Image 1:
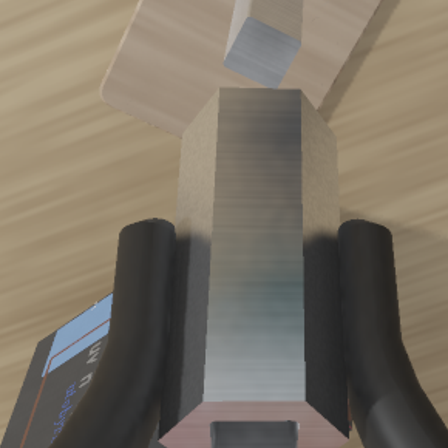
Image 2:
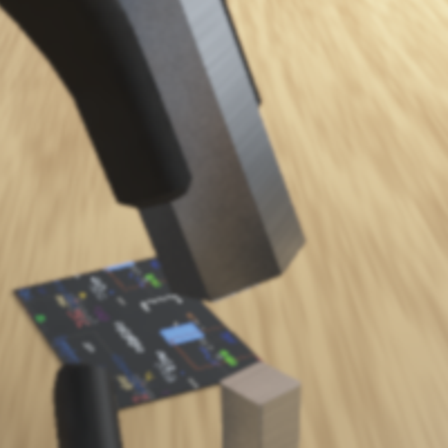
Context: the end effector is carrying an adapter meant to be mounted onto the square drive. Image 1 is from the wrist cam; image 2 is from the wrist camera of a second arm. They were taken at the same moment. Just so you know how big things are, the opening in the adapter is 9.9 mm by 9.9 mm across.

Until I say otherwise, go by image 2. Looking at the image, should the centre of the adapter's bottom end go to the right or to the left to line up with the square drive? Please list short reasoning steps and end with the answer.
Leading end at (238, 269), square drive at (260, 382)
Gap along the axis ≈ 20.3 mm
Pushed straight on, it lands at (239, 380)
Its miss has a component of 21.8 px to the left
Scale that way ≈ 6.26 px/mm
Offset = 21.8 / 6.26 = 3.5 mm
=> right
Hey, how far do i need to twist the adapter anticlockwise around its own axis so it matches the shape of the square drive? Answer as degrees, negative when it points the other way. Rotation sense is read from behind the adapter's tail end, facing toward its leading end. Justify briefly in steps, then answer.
Across its leading end, its midline runs from (186, 279) to (295, 259)
Matched to the square drive, that would run from (200, 266) to (281, 273)
So it's rolled about 25° anticlockwise
=> -25
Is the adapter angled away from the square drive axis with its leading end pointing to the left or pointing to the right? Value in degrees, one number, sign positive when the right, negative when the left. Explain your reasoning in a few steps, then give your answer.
Leading end at (238, 269)
30 mm back along its center line: (169, 89)
If it were straight, that would be at (238, 79)
The difference has a component of 70.1 px to the left
At about 7.1 px/mm, that's 70.1 / 7.1 = 9.9 mm
Its tail end leans asin(9.9 / 30) = 19° that way, so its leading end points to the right
=> +19
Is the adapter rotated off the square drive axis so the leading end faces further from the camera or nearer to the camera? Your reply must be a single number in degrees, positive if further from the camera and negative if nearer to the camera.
-5
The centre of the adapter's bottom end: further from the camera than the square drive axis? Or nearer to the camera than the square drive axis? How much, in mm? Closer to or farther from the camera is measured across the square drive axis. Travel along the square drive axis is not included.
further, 0.5 mm
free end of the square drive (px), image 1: (262, 53)
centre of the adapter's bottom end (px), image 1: (259, 134)
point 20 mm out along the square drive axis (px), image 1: (254, 111)
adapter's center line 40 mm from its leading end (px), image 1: (255, 382)
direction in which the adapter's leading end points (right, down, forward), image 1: [-0.04, -0.79, 0.62]
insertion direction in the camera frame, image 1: [-0.02, -0.53, 0.85]
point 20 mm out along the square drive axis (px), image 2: (261, 272)
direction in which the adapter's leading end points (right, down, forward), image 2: [0.41, 0.85, 0.34]
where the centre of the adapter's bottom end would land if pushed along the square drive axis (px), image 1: (266, 74)
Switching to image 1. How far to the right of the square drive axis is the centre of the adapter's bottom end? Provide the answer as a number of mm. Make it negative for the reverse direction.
+1.1
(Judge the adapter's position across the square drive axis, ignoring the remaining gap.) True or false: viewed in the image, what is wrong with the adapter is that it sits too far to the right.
True
